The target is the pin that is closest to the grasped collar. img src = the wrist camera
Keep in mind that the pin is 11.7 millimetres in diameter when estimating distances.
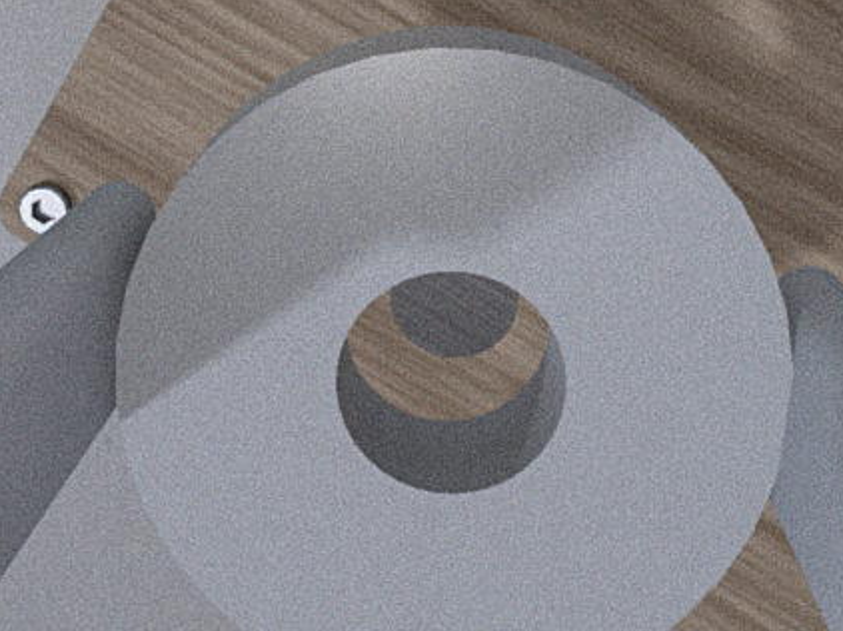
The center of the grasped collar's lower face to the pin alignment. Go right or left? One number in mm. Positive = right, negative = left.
0.4

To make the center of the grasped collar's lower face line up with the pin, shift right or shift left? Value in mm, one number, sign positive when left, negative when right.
-0.4

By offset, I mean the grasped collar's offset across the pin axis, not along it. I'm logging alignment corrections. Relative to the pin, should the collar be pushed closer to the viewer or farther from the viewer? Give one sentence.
It should be pushed farther from the viewer.

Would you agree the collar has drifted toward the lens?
Yes

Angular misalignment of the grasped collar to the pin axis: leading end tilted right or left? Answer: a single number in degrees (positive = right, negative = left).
-3

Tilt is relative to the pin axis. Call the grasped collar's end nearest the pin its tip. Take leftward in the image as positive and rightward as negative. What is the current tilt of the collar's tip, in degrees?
3°

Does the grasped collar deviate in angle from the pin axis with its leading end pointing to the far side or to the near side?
far side

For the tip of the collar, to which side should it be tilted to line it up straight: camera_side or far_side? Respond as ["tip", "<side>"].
["tip", "camera_side"]

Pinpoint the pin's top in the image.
(454, 298)

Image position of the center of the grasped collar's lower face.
(446, 322)

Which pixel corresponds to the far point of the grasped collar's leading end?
(416, 604)

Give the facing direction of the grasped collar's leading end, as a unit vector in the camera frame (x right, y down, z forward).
[0.04, -0.12, 0.99]

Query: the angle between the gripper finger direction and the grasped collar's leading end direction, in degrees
2

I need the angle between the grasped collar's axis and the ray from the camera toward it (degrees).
16

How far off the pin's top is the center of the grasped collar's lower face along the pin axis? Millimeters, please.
11.1 mm

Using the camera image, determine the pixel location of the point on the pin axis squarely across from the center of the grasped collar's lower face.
(448, 347)

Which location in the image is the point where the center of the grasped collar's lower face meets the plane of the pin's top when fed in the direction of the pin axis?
(452, 274)
